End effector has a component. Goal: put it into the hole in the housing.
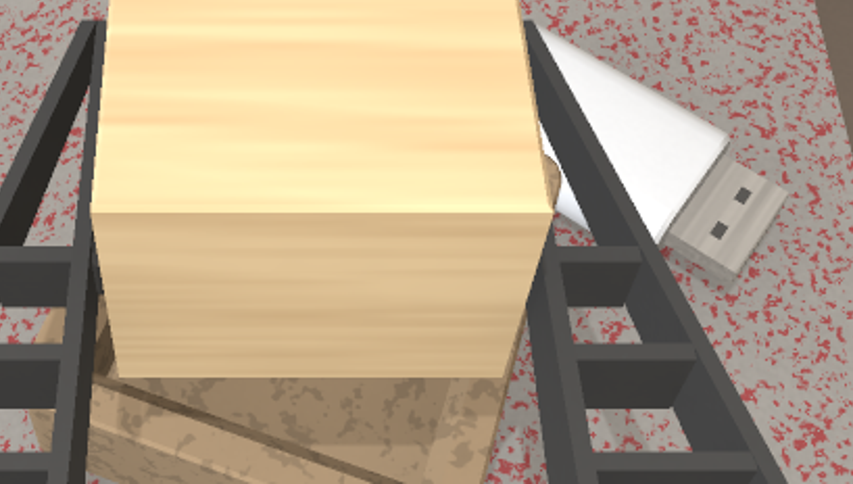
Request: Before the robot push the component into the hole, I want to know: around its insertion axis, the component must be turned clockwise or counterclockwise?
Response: Clockwise

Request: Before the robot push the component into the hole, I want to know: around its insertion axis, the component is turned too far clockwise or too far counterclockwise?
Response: Too far counterclockwise

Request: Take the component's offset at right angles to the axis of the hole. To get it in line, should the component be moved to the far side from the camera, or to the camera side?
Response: To the far side from the camera, 1.0 mm.

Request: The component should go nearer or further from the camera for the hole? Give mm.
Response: Further, 1.0 mm.
